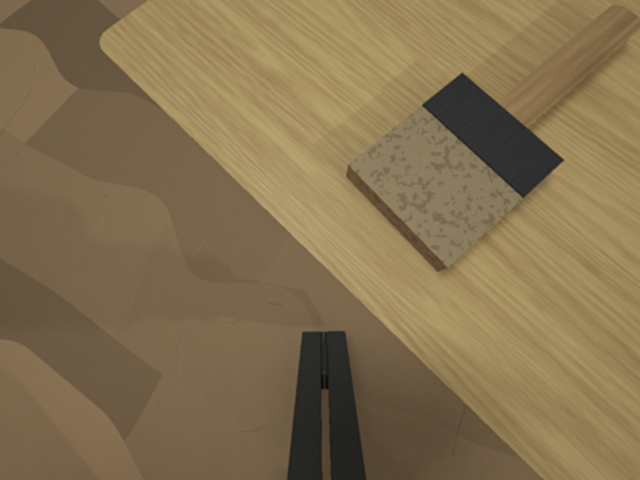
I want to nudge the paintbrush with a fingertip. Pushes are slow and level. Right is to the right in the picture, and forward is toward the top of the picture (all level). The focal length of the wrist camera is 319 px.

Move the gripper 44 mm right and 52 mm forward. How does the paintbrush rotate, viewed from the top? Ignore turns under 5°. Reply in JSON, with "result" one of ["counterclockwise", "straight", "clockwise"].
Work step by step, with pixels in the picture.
The push goes from (323, 339) to (425, 211).
In the picture, it goes mostly up.
The center of mass is at (490, 134).
The push's line passes through the center of mass.
Pushing up, through the center of mass, slides it with almost no turn.
Answer: {"result": "straight"}
